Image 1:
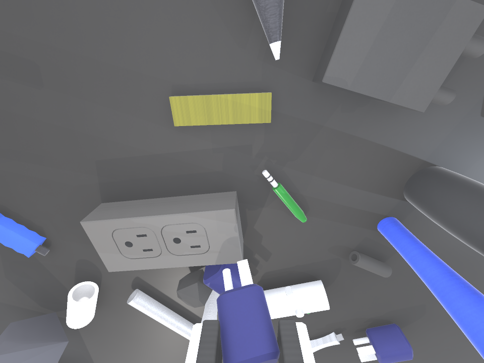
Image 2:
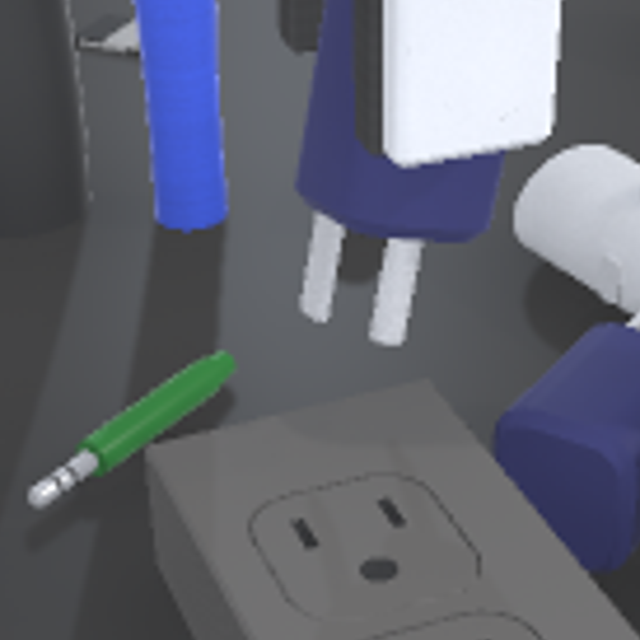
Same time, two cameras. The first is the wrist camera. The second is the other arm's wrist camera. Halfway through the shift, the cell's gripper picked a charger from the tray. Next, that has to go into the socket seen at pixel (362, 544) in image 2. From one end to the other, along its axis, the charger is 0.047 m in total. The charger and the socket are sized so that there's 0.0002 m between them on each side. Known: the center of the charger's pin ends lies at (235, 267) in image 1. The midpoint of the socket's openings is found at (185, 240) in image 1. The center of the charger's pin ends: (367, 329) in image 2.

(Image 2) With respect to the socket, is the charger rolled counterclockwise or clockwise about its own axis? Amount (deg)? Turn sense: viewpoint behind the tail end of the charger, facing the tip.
counterclockwise, 3.0°
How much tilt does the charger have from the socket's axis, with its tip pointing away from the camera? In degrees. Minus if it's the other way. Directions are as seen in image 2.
-16.5
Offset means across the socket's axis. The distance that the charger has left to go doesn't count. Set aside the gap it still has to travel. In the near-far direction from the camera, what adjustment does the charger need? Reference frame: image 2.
Move it nearer the camera.
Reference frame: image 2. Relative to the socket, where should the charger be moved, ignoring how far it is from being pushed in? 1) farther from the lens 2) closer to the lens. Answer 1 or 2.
2
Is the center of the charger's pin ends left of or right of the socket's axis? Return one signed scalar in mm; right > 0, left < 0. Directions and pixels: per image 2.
+0.8
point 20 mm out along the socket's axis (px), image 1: (176, 265)
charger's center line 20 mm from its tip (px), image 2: (393, 188)
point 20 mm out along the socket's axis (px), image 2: (361, 419)
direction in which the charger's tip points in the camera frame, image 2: [-0.15, 0.88, 0.45]
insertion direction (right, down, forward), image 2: [0.06, 0.73, 0.68]
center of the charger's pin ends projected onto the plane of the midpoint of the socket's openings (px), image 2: (367, 403)
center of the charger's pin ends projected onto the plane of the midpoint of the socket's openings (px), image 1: (236, 251)
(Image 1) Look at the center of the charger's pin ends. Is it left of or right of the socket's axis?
right
